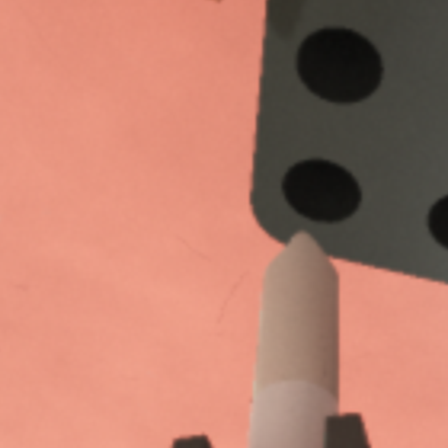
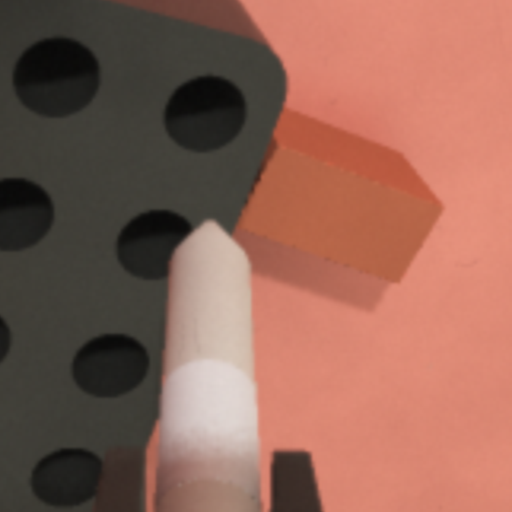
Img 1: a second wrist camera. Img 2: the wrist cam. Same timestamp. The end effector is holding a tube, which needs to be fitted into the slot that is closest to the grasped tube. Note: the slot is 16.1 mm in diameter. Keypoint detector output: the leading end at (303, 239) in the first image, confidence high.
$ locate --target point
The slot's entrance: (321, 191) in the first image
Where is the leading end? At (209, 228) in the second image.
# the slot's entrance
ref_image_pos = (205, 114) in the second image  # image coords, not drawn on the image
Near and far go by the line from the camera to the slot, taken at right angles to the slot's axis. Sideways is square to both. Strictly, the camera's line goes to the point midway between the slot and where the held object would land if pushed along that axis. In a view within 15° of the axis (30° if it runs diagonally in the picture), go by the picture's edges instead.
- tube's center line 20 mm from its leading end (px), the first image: (299, 314)
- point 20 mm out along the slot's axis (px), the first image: (298, 257)
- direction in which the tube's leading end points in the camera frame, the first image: [0.04, -0.61, 0.79]
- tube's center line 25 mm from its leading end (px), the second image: (209, 321)
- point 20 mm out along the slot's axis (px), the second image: (228, 163)
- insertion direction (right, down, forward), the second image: [-0.17, -0.36, 0.92]
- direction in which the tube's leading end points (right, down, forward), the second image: [0.04, -0.39, 0.92]
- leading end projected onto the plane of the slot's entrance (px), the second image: (182, 158)
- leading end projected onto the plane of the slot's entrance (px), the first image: (333, 153)

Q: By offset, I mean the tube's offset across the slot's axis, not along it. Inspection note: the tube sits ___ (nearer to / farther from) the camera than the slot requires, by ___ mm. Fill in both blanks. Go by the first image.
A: Nearer to, 10.1 mm

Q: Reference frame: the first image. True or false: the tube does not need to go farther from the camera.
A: False

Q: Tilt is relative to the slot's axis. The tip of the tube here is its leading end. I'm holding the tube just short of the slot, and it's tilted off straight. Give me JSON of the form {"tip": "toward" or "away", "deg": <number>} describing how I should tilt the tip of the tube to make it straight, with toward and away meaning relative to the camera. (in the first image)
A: {"tip": "toward", "deg": 7.0}

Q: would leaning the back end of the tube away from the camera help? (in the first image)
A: yes

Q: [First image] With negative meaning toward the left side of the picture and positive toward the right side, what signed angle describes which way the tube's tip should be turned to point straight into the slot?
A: +9.9°

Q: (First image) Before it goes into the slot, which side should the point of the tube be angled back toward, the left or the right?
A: It should be angled back toward the right.

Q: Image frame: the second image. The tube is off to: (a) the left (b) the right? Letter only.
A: a

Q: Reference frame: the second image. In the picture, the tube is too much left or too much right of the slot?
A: Too much left
